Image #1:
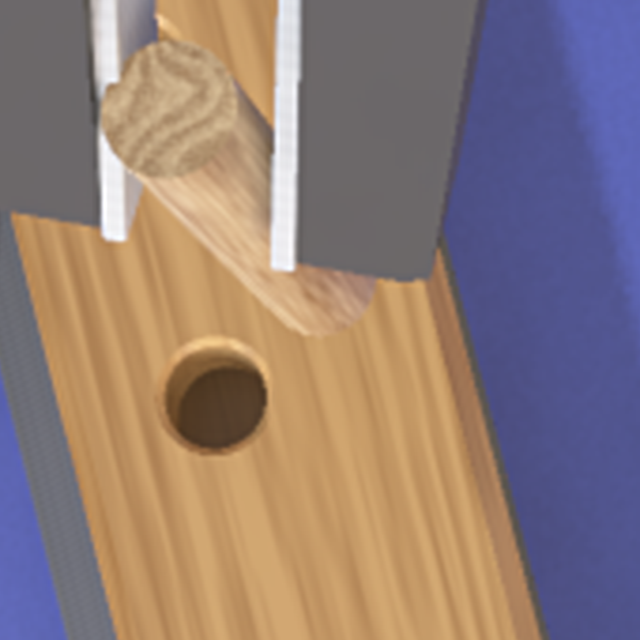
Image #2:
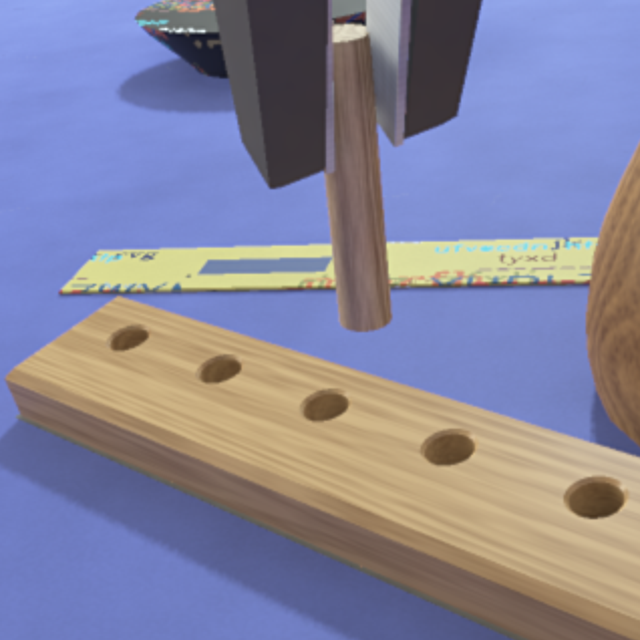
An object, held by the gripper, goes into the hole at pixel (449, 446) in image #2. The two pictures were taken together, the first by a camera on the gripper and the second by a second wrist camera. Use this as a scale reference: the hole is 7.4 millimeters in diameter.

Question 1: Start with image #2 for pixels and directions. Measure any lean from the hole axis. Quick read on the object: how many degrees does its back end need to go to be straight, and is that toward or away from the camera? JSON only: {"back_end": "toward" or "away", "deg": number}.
{"back_end": "toward", "deg": 2.6}
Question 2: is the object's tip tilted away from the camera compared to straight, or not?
no
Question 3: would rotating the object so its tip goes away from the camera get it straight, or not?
yes
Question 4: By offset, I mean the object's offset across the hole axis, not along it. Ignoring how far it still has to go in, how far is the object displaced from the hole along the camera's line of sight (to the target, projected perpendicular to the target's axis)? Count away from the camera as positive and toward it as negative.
-6.7 mm
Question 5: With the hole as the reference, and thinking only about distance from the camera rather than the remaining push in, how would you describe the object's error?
Closer to the camera than the target
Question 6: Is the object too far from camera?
No
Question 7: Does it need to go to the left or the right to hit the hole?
right
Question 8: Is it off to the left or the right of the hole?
left
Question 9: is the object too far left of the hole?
yes
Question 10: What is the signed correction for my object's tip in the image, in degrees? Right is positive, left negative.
7.5°
